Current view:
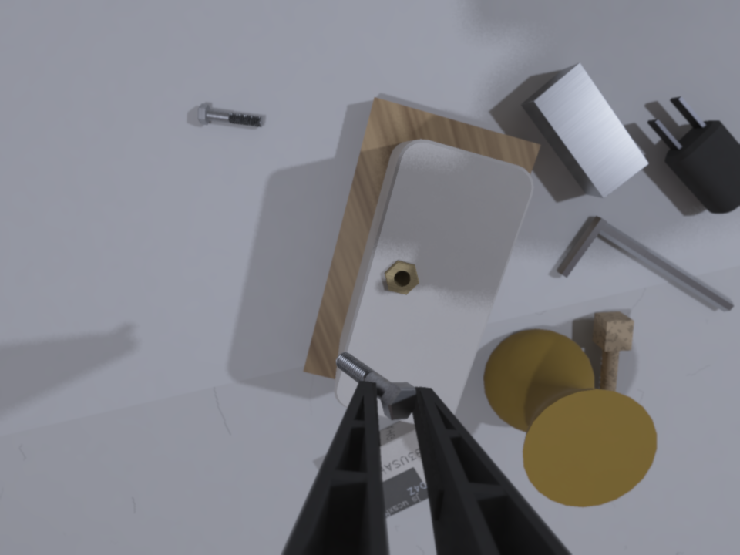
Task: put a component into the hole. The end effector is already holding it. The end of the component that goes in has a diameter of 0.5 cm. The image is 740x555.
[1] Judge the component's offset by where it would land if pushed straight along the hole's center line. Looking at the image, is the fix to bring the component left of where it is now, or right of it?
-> The fix is to bring it right.
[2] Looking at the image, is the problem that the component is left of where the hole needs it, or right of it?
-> It's left of it.
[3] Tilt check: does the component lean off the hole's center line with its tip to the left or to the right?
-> Left
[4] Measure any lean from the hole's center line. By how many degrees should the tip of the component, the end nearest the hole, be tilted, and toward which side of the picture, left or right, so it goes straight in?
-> 32° to the right
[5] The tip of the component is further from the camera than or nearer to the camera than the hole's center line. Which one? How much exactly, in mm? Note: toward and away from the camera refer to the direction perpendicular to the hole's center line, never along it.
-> 8.8 mm further
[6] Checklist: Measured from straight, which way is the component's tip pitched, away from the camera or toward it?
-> The tip is pitched 3° toward the camera.
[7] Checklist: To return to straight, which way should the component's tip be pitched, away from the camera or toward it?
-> The tip should be pitched 3° away from the camera.
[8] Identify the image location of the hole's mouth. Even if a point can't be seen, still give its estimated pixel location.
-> (402, 278)
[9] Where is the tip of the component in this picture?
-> (343, 360)
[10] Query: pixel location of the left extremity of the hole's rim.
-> (393, 279)
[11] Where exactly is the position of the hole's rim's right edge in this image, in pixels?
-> (410, 277)
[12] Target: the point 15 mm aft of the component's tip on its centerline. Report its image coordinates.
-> (374, 382)
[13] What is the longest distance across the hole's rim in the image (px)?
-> 17
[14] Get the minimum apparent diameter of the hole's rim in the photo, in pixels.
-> 16
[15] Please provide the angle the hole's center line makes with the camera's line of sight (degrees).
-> 16
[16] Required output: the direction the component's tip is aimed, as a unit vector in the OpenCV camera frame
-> [-0.54, -0.21, 0.81]
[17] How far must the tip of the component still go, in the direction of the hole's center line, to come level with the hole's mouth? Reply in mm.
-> 44.7 mm
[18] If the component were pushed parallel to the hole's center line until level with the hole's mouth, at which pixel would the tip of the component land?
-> (348, 306)
